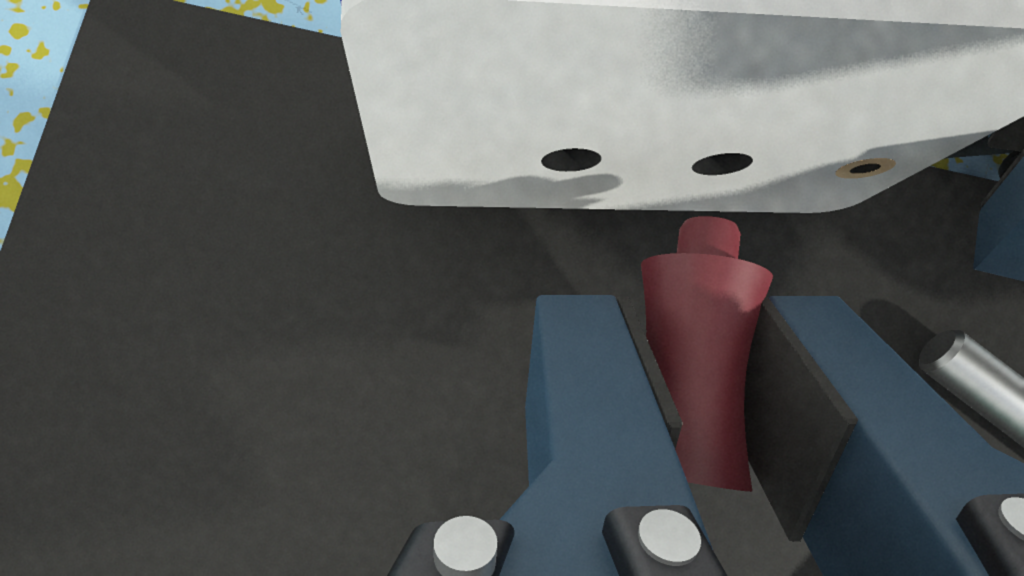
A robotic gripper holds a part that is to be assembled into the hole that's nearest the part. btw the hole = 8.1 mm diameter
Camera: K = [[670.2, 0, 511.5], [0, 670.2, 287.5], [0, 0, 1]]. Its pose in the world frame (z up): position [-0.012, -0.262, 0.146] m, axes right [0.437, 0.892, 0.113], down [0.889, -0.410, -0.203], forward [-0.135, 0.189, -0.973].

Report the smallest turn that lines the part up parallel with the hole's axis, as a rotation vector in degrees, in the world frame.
[-1, -1, 10]
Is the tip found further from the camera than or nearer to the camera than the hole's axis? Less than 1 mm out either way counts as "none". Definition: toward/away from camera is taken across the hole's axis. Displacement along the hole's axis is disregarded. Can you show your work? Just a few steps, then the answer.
Tip at [710, 225], hole at [721, 164]
Gap along the axis ≈ 9.0 mm
Pushed straight in, it lands at [705, 161]
Its miss has a component of 5.2 px nearer to the camera
Scale that way ≈ 2.64 px/mm
Offset = 5.2 / 2.64 = 2.0 mm
Final answer: nearer
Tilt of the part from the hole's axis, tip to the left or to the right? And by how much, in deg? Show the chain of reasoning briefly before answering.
Tip at [710, 225]
30 mm back along its center line: [684, 453]
If it were straight, that would be at [729, 457]
The difference has a component of 44.1 px to the left
At about 8.34 px/mm, that's 44.1 / 8.34 = 5.3 mm
Its back end leans asin(5.3 / 30) = 10° that way, so its tip points to the right
Final answer: right, 10°
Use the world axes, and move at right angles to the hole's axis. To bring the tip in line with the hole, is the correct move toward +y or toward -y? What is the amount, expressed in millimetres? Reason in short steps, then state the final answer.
Move to the right ≈ 2.1 mm, along [0.38, 0.82, 0.42]
Move further from the camera ≈ 2.0 mm, along [0.18, 0.38, -0.91]
y: 2.1 × 0.82 + 2.0 × 0.38 = 2.5 mm
Final answer: +y, 2.5 mm
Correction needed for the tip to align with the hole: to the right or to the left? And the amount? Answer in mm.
right, 2.1 mm
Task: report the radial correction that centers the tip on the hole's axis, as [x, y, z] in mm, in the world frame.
[1.2, 2.5, -0.9]
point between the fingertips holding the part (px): [678, 355]
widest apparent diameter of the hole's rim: 62 px
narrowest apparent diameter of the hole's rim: 21 px
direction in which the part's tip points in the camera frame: [0.17, -0.97, 0.19]
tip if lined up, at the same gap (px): [727, 227]
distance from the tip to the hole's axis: 2.9 mm
